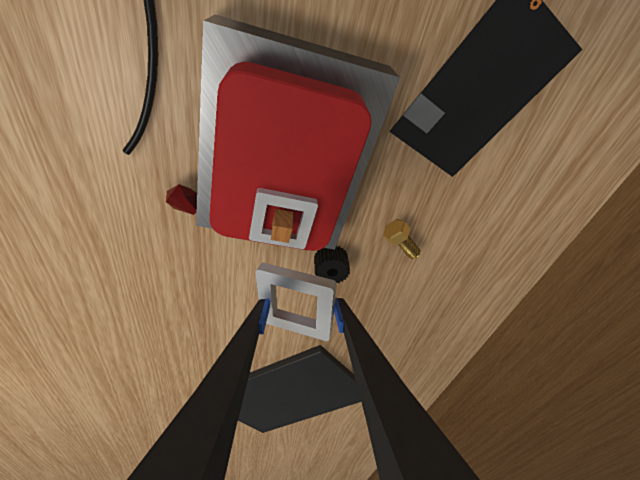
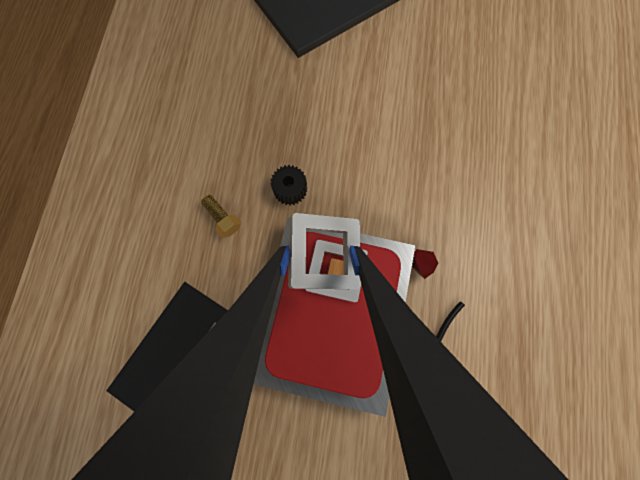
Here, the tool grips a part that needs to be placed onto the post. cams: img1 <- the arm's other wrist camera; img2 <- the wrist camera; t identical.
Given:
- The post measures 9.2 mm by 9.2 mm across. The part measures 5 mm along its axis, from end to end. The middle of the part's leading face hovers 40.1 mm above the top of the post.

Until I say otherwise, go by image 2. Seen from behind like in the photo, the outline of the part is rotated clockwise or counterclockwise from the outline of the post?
counterclockwise

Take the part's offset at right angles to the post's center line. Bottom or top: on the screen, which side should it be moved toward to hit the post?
bottom

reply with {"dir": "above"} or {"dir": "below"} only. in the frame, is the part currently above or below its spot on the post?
{"dir": "above"}

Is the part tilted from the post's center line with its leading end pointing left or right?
Left

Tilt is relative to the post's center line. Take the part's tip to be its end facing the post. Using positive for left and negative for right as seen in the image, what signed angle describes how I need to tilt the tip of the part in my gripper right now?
-20.5°

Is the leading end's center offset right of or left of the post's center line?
Left
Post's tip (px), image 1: [281, 234]
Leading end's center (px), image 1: [298, 298]
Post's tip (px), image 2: [337, 268]
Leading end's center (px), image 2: [323, 253]
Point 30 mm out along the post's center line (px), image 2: [341, 259]
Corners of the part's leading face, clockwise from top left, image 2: [289, 215], [354, 221], [355, 289], [287, 288]
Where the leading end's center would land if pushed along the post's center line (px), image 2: [322, 265]
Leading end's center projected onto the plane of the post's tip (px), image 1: [298, 236]

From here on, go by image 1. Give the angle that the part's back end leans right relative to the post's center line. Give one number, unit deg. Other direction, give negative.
-20.7
